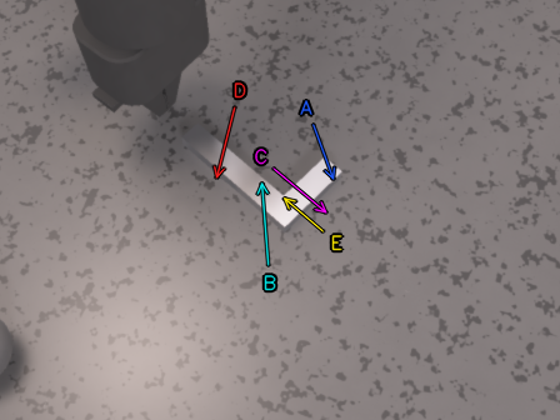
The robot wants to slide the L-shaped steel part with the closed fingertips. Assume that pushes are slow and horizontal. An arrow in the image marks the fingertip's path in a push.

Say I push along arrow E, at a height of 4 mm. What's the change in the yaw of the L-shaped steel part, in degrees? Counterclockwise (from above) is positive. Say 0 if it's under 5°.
0
